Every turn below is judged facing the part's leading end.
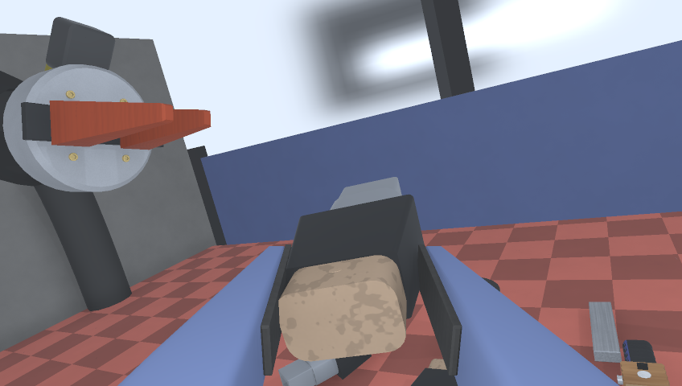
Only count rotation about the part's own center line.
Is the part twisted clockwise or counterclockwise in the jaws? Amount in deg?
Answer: Clockwise, 15 degrees

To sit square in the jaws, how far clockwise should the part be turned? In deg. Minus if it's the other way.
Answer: -15
